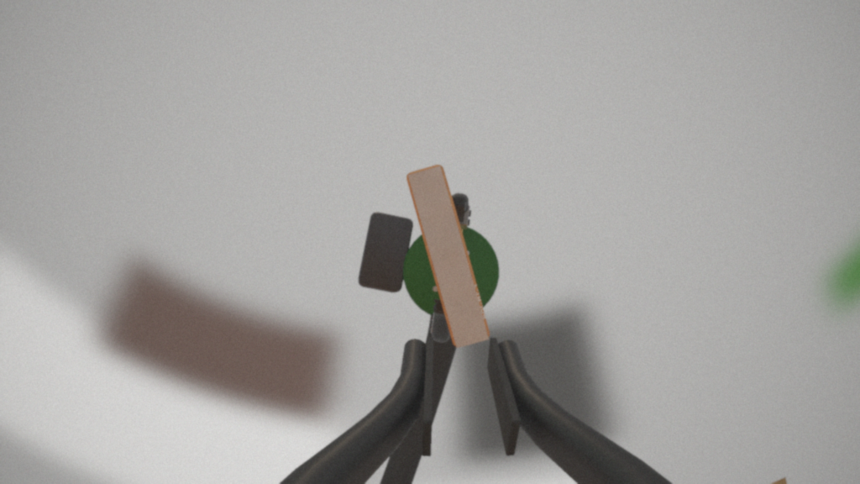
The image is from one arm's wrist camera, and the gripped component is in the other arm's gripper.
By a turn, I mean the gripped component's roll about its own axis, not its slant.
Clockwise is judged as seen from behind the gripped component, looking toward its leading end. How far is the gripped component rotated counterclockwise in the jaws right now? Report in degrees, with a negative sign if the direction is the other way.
-24

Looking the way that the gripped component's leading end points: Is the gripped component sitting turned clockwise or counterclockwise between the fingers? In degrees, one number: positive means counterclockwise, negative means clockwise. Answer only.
-24
